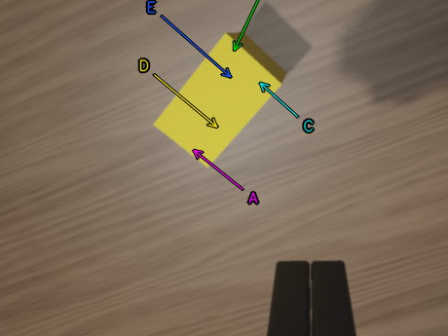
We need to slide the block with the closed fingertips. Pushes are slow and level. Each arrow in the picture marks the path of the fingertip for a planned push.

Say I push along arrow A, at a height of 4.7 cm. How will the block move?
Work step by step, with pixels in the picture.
The push goes from (242, 189) to (193, 150).
In the picture, it goes mostly left.
The center of mass is at (226, 96). Projected to the push's height, it's at (218, 102).
The push's line passes below the center of mass.
Pushing left, below the center of mass, turns it clockwise.
Answer: It slides, and turns clockwise by about 25° (seen from above).
